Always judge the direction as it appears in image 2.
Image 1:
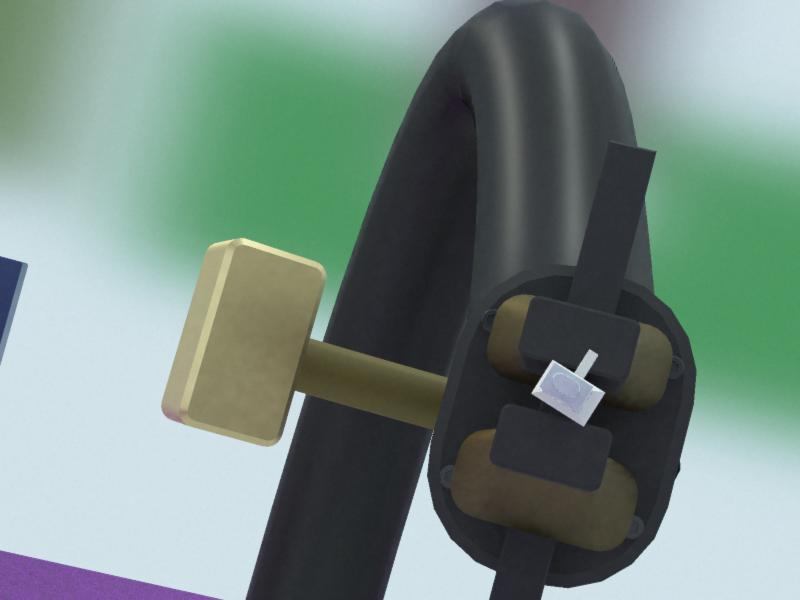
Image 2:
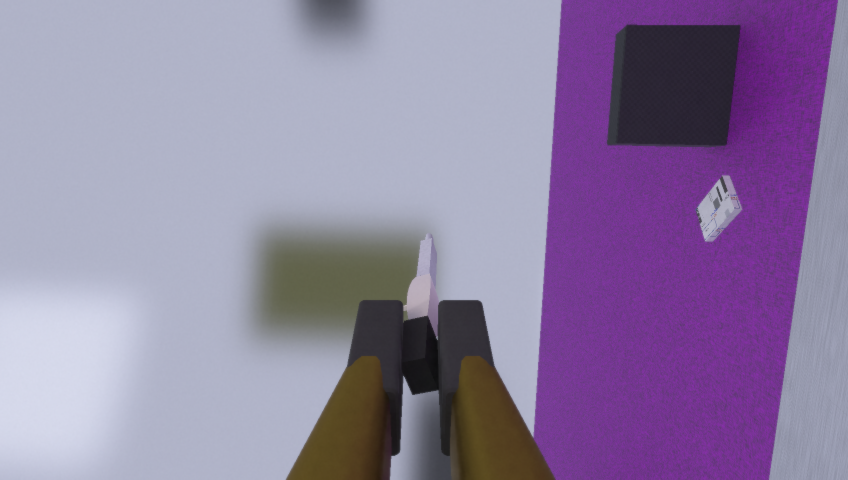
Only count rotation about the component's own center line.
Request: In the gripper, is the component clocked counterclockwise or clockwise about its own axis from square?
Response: counterclockwise
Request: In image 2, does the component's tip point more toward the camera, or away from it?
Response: away
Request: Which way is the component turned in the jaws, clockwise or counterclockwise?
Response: counterclockwise
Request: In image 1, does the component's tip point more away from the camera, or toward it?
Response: toward
